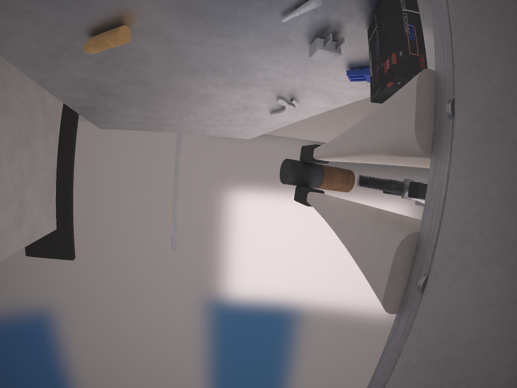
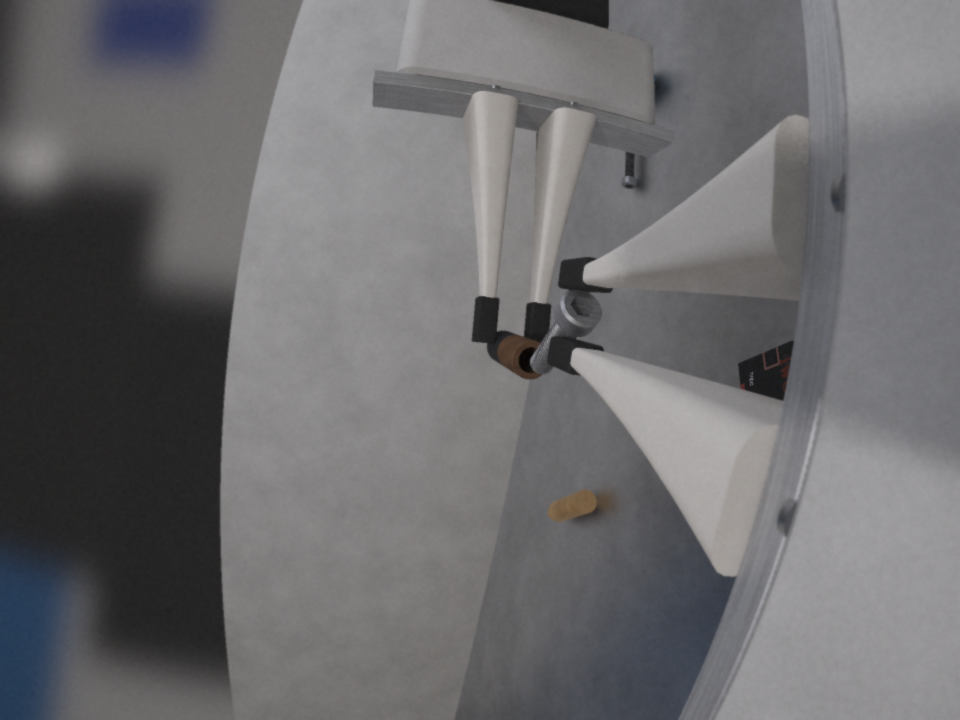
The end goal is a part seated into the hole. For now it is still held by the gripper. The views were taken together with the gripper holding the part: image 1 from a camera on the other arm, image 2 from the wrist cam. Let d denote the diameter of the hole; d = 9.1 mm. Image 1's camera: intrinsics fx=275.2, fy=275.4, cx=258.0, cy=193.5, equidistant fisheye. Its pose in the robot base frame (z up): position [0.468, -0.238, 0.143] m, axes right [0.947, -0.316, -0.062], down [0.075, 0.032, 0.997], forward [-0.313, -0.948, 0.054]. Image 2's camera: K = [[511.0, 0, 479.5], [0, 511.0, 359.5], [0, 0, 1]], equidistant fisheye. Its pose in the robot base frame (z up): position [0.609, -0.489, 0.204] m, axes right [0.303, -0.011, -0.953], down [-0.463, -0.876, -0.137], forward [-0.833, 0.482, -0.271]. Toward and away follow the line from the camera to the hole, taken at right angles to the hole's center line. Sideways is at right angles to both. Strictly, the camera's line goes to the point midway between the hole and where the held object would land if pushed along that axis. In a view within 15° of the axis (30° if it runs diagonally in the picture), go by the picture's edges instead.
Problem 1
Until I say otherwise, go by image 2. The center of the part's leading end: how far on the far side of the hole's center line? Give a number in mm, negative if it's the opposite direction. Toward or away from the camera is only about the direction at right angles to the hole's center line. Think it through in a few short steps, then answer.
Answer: Image 2: leading end at (541, 364), hole at (531, 360)
Image 1: leading end at (357, 180), hole at (348, 181)
Let g be the gap along the axis, d the offset away from image 2's camera, and s the offset downward in image 2
s ≈ -0.3 mm
In image 2 it looks 3.5 mm out along the axis: 0.32 g + 0.95 d = 3.5
In image 1 it looks 5.6 mm out along the axis: 0.8 g - 0.2 d - 0.56 s = 5.6
Solving: g = 7.1 mm, d = 1.3 mm
So: 1.3
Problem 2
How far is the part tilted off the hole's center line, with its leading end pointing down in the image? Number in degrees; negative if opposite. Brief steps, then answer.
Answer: Leading end at (541, 364)
30 mm back along its center line: (574, 317)
If it were straight, that would be at (574, 379)
The difference has a component of 57.4 px up in the image
At about 3.59 px/mm, that's 57.4 / 3.59 = 16.0 mm
Its tail end leans asin(16.0 / 30) = 32° that way, so its leading end points down in the image
So: 32
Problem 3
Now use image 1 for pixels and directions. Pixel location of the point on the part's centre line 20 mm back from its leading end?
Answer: (389, 185)
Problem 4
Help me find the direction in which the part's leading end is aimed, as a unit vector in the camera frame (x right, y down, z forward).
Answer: [-0.95, -0.16, 0.28]
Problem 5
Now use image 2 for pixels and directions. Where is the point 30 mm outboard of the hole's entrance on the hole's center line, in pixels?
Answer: (560, 374)
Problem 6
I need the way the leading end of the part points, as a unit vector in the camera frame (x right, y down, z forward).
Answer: [-0.22, 0.45, 0.87]
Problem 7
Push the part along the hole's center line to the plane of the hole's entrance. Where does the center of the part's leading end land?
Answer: (534, 361)
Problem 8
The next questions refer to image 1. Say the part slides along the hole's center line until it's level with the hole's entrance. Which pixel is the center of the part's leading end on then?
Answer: (348, 178)
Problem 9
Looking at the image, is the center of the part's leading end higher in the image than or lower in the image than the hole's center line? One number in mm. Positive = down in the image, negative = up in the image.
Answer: -1.3
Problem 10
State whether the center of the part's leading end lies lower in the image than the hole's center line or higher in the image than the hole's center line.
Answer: Higher
